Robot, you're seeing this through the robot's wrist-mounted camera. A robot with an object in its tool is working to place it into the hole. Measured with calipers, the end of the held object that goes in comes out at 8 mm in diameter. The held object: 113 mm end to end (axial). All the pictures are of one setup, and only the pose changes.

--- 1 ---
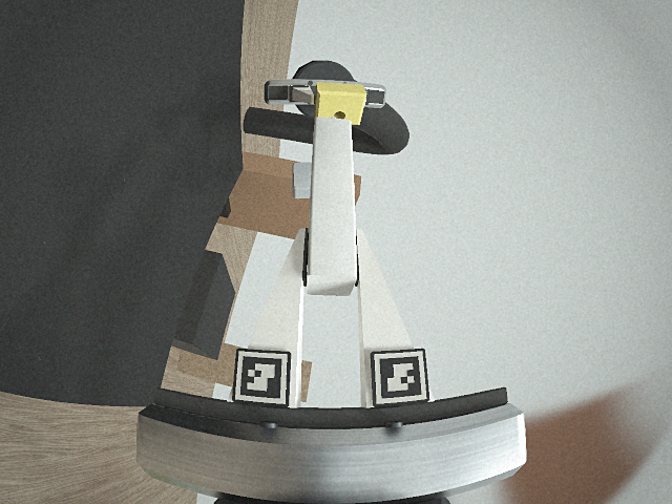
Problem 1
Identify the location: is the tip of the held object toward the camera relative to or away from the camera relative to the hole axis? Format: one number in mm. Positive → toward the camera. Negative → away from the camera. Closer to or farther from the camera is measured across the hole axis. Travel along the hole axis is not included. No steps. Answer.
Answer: +11.2

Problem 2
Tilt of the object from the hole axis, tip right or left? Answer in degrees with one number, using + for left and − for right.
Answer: -5

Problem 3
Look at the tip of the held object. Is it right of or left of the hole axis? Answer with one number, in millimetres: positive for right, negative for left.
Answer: -6.1

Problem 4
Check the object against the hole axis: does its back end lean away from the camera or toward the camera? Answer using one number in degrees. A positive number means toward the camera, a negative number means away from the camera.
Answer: +6
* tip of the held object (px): (331, 121)
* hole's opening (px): (339, 116)
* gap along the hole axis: 21.1 mm

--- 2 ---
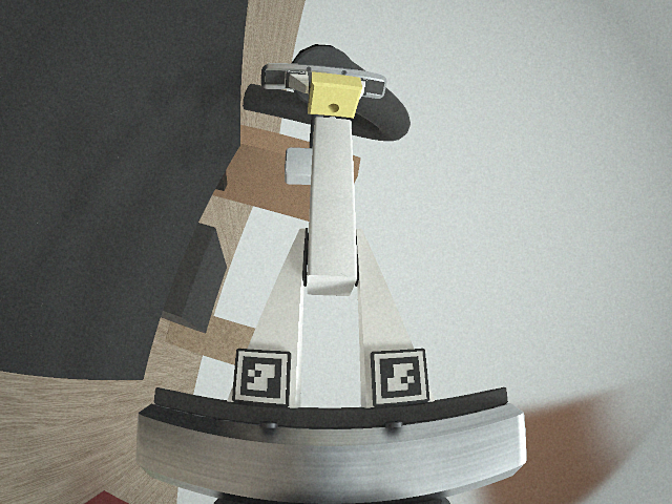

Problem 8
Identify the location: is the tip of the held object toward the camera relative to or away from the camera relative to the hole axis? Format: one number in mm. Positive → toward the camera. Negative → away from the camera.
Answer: +5.1

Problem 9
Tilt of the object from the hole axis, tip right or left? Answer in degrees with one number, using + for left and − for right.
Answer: -2

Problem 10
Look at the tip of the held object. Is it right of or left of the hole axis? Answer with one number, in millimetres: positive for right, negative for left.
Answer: -1.9

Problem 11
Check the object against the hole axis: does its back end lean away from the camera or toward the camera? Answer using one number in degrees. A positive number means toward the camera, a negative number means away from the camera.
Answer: +10
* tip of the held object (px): (331, 121)
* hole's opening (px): (333, 108)
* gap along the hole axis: 21.5 mm
